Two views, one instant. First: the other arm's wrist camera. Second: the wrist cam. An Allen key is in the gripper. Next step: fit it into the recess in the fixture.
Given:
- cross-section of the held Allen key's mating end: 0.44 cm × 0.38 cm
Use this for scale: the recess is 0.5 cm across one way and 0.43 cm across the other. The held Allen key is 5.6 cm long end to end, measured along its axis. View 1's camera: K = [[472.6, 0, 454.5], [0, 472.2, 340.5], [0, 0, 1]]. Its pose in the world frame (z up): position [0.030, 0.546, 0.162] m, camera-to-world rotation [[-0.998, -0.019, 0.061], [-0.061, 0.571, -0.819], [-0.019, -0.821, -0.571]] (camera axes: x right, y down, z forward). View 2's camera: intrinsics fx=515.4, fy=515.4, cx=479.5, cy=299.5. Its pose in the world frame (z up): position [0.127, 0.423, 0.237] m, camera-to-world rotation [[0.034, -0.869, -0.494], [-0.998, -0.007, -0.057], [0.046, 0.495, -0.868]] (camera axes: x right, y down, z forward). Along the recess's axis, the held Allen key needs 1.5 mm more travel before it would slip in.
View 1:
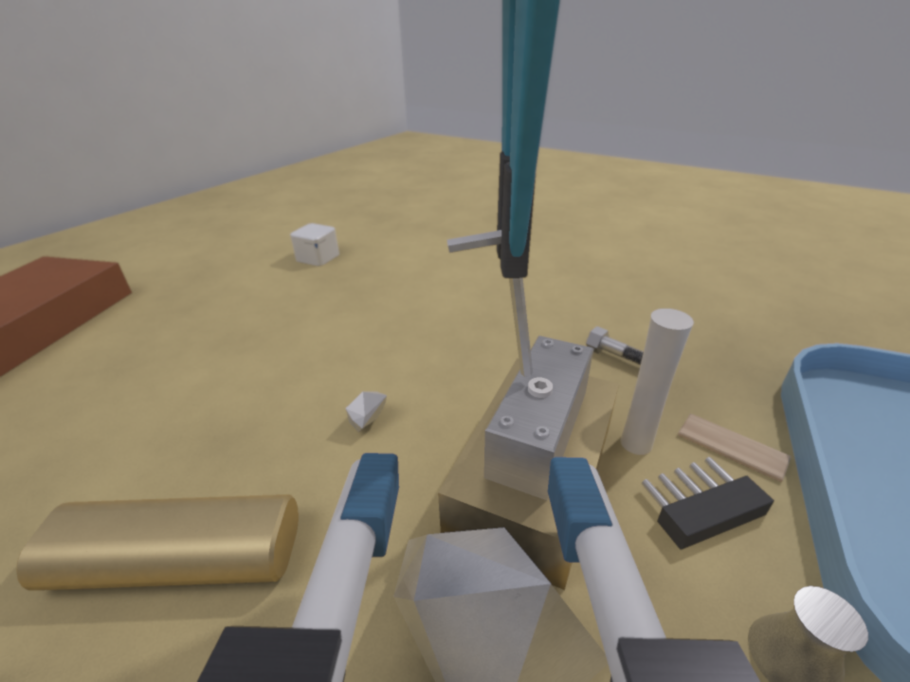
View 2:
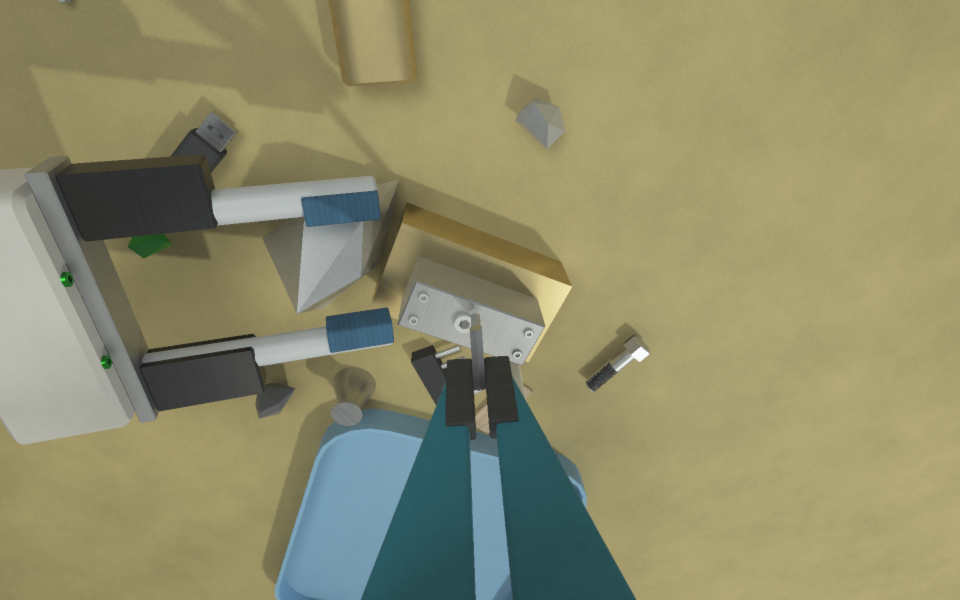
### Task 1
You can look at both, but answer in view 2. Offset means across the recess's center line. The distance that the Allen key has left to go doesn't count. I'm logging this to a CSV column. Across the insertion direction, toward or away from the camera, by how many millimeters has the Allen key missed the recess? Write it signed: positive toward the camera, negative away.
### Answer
4.2

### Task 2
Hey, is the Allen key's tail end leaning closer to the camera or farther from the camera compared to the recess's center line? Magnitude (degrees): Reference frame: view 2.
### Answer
closer, 9°
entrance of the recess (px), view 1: (540, 385)
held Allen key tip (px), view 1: (526, 373)
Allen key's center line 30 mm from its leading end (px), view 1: (518, 302)
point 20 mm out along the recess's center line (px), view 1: (545, 338)
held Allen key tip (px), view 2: (475, 317)
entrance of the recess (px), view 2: (464, 324)
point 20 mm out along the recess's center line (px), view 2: (465, 352)
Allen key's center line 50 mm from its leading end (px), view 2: (479, 376)
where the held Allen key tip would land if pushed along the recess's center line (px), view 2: (475, 315)
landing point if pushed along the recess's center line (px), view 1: (526, 376)

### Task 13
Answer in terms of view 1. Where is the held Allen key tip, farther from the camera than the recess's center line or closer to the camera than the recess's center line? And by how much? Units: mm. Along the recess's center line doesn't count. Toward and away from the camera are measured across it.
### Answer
farther, 3.8 mm

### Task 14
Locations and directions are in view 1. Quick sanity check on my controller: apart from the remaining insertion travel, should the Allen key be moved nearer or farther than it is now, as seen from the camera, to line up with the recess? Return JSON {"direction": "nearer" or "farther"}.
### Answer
{"direction": "nearer"}
